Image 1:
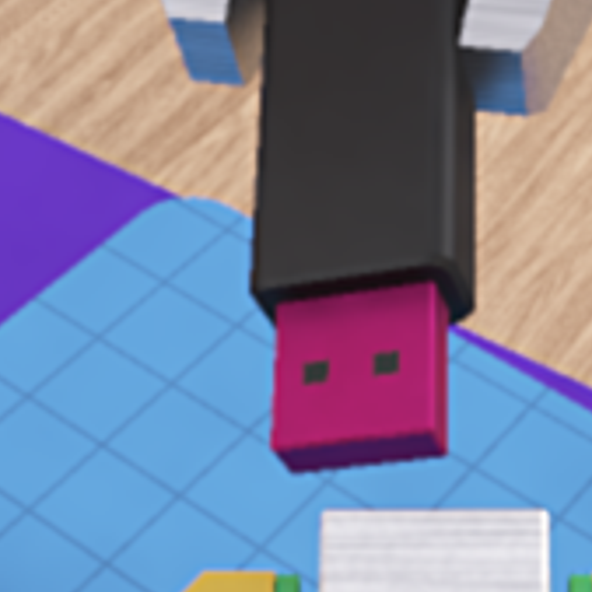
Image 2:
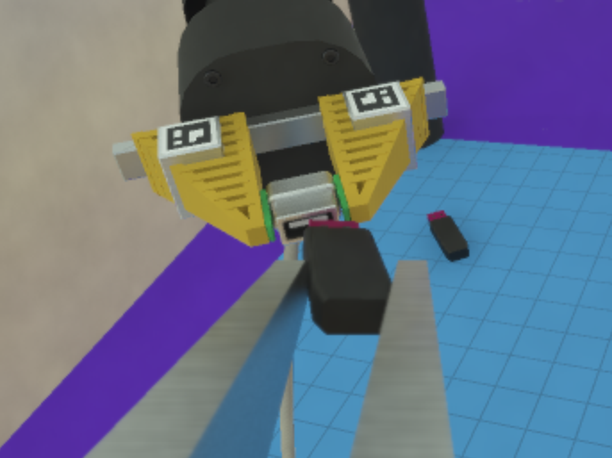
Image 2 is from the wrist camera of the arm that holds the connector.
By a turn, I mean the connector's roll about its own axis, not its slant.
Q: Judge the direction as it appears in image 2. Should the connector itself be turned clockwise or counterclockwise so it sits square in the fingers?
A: counterclockwise
